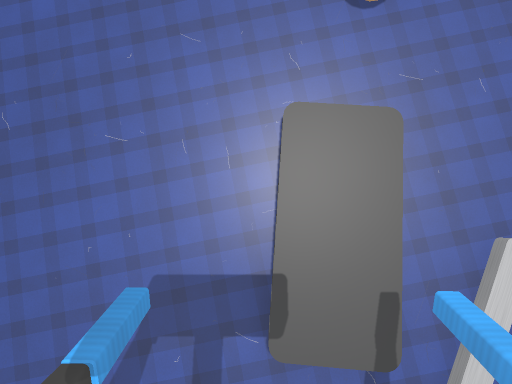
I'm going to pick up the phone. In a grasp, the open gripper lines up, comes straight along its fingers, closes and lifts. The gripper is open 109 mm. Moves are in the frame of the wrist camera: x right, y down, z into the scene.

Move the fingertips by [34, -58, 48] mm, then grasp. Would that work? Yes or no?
Yes
